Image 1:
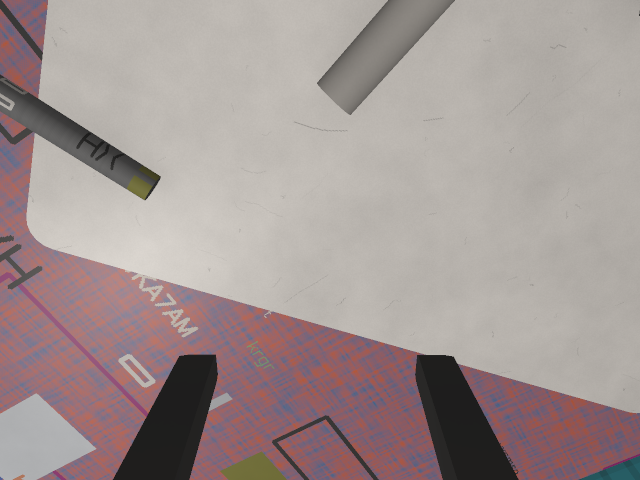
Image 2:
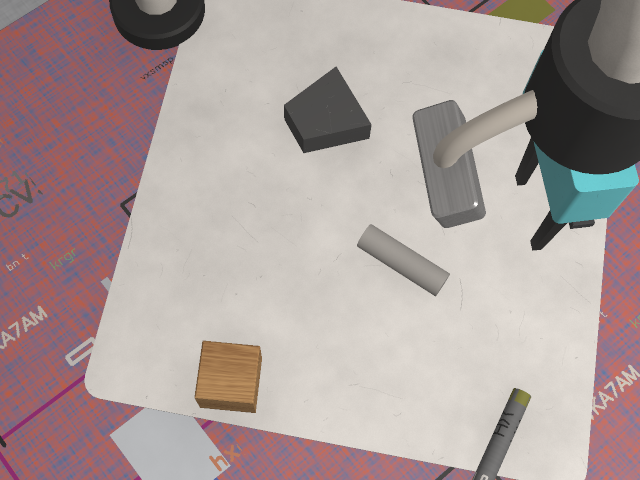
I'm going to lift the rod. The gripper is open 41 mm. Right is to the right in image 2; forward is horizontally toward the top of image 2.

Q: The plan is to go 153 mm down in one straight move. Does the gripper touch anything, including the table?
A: No
